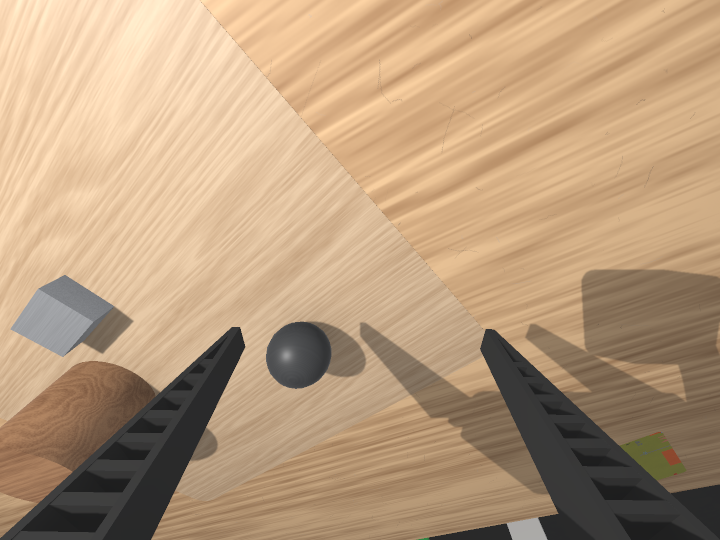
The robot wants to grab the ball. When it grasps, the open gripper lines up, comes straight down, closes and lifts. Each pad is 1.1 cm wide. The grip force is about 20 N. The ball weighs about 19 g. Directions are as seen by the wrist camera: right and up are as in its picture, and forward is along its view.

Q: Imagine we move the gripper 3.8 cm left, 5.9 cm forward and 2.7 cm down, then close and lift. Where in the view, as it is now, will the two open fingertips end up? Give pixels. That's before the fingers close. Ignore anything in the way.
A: (223, 357) and (377, 358)

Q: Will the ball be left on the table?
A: No.

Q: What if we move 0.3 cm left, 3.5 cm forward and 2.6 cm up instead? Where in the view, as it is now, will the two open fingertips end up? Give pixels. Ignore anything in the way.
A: (265, 271) and (447, 273)

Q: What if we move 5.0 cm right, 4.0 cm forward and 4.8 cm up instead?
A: (364, 230) and (540, 231)

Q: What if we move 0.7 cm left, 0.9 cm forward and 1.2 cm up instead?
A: (236, 305) and (457, 306)

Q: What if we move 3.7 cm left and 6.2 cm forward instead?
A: (226, 312) and (378, 314)

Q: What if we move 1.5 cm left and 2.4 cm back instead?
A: (160, 356) and (469, 359)

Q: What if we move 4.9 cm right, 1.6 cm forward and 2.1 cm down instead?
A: (364, 374) and (574, 376)

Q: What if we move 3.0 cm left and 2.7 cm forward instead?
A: (205, 323) and (397, 325)

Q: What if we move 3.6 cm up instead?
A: (242, 248) and (482, 249)
